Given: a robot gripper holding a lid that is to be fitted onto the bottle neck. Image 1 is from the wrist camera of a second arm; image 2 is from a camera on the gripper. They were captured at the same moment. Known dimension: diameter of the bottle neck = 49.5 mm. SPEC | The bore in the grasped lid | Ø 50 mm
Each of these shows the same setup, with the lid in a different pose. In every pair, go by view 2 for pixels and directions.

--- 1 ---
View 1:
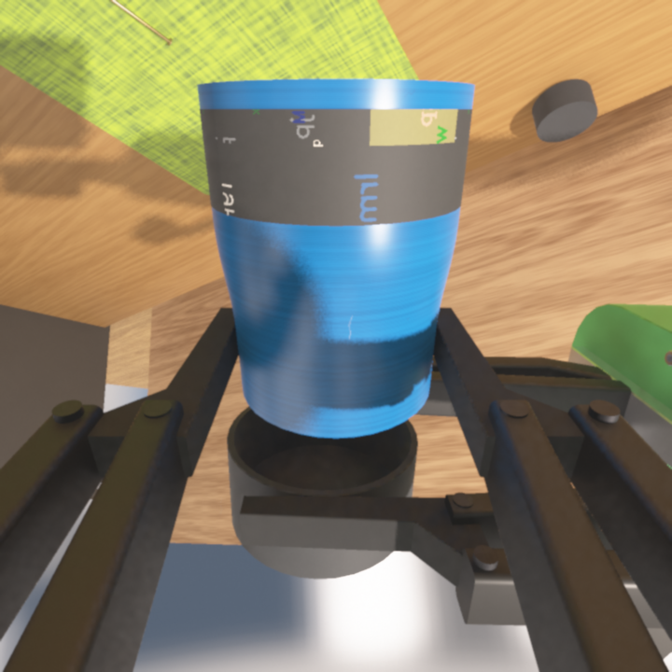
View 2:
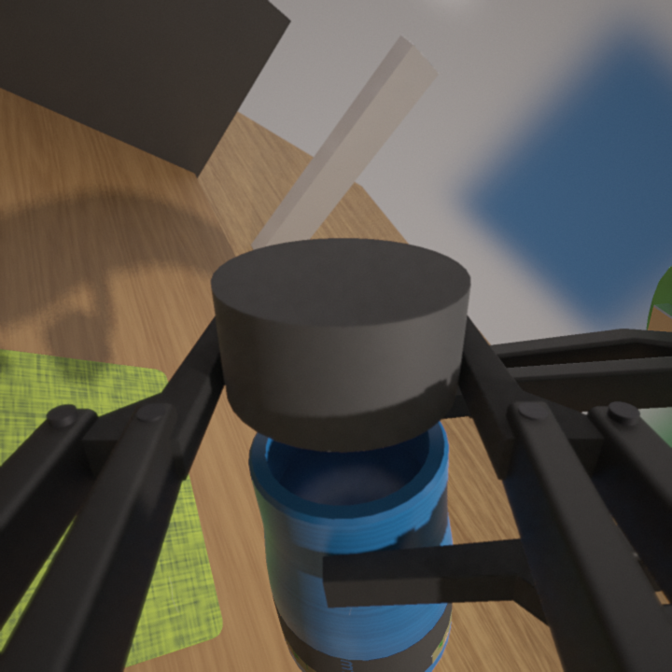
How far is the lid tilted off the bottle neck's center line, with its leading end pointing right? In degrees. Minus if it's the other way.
-5
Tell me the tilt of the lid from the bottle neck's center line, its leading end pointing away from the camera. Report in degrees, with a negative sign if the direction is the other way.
-2
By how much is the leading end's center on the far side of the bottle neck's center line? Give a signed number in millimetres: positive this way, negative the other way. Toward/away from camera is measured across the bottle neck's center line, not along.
+4
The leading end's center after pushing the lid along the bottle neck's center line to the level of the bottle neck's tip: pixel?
(346, 429)

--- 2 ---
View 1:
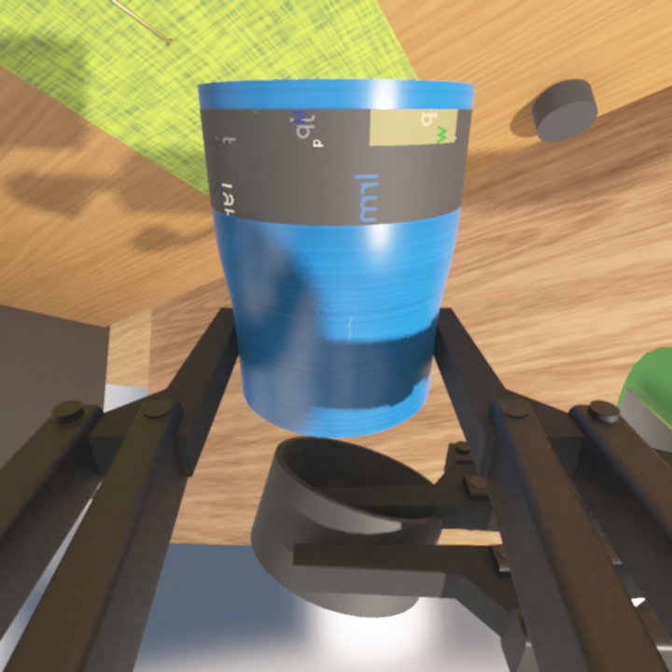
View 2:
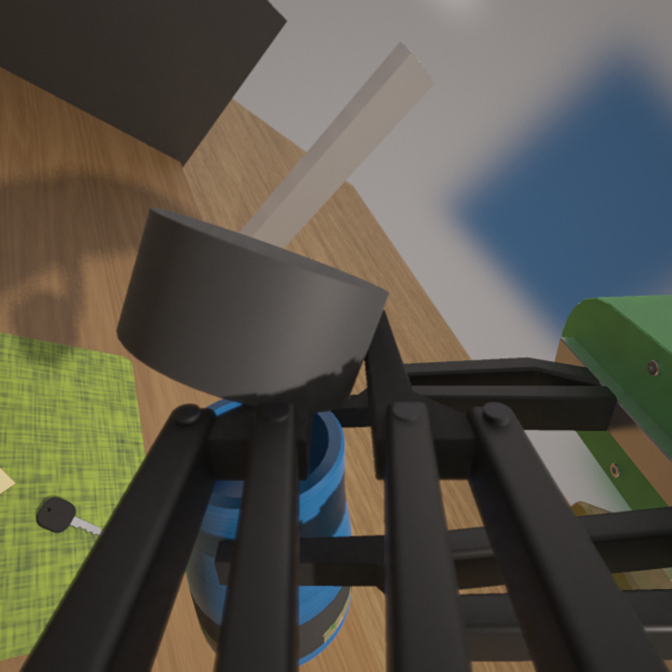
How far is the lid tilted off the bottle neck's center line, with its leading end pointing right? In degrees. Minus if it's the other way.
-24
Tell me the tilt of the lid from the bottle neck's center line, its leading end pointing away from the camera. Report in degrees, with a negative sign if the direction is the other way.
-13
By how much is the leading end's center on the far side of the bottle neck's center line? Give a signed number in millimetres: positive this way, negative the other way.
-8
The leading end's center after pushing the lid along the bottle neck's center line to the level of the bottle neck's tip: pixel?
(254, 460)

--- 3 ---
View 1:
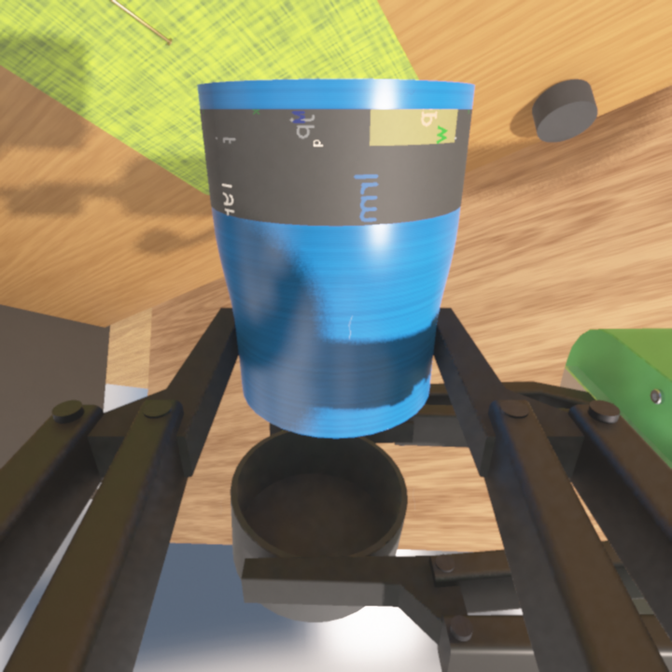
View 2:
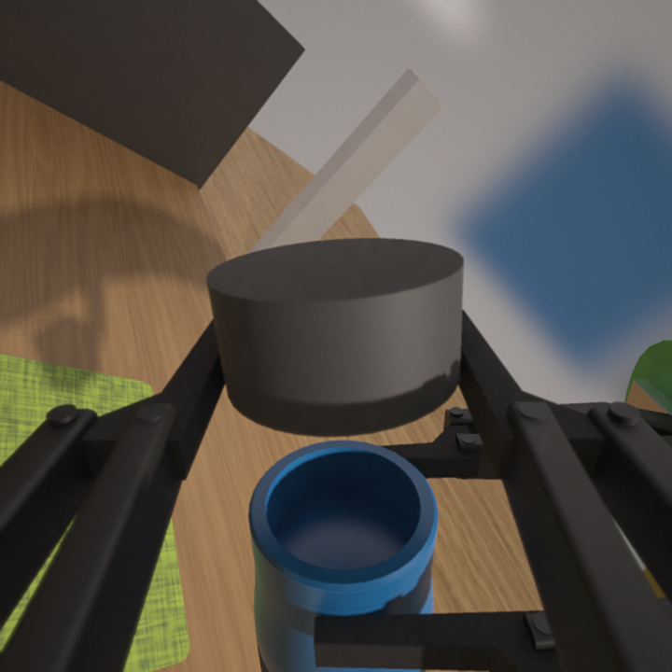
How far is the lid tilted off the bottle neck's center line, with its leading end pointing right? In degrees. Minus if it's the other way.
+4
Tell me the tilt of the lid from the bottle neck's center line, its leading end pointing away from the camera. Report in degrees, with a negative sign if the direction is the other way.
-5
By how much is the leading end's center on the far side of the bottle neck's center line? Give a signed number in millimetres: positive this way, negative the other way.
+5
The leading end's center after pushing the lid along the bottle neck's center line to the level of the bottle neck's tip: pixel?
(342, 485)

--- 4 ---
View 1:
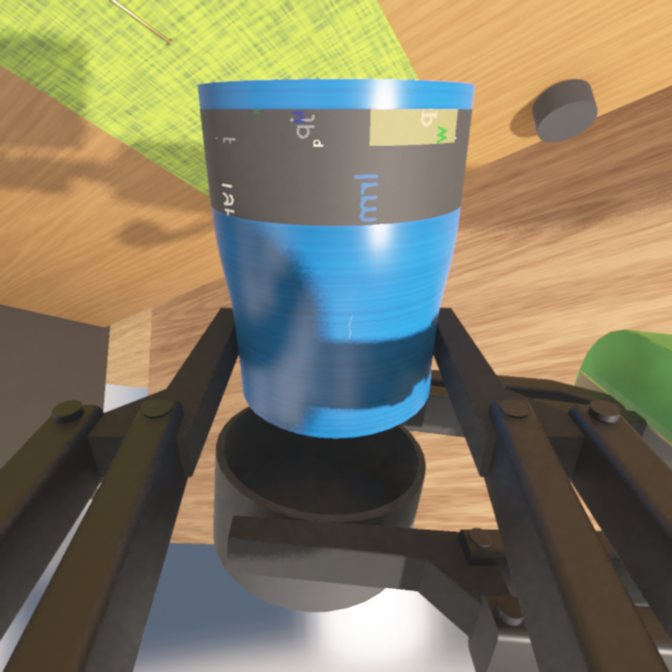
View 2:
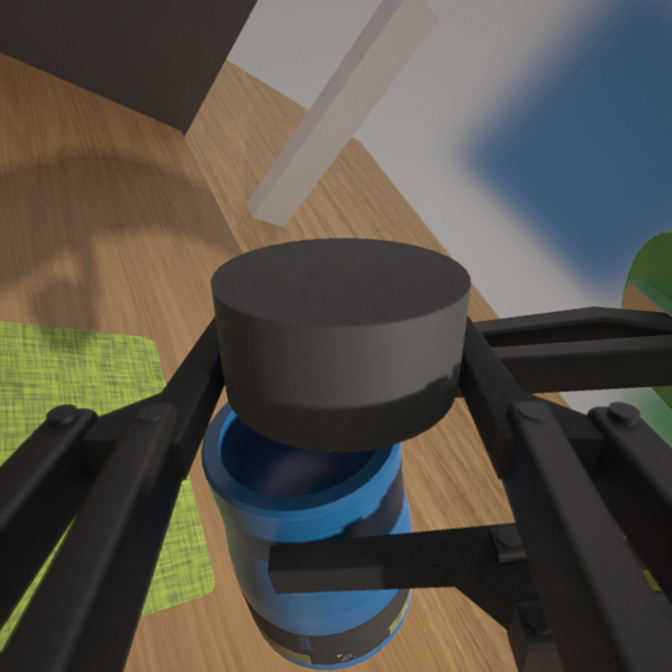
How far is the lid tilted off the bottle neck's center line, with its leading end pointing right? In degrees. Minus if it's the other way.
-6
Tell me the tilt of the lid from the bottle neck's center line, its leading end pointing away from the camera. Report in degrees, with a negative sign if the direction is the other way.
-6
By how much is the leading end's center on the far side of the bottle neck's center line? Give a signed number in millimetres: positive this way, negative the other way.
+2
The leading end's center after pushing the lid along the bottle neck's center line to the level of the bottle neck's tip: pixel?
(345, 412)

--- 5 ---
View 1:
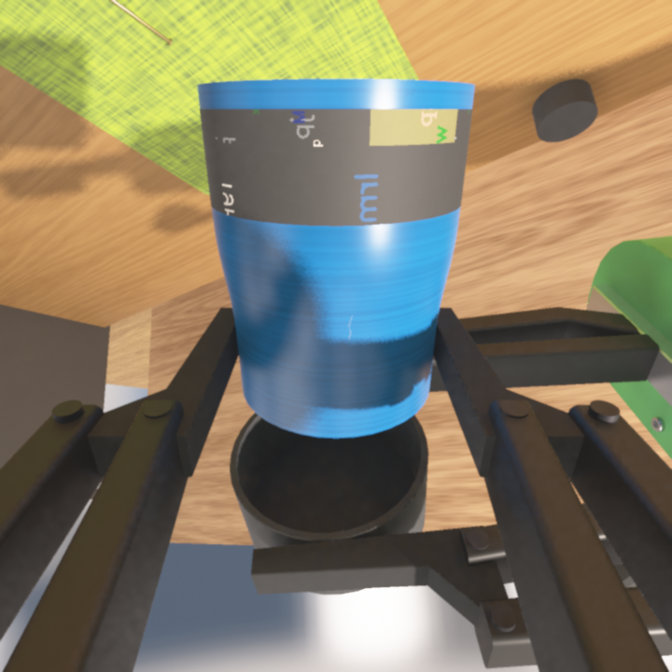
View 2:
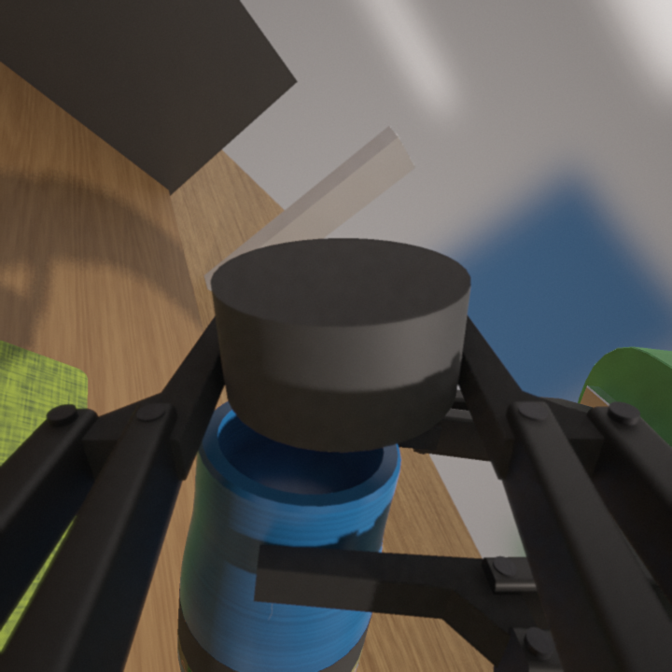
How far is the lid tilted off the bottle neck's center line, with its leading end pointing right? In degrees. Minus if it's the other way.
+9
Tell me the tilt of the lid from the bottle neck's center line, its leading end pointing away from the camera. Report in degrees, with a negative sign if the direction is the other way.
+6
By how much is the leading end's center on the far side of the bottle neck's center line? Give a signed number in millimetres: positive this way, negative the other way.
+3
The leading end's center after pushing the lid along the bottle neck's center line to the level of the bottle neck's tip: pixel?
(330, 433)
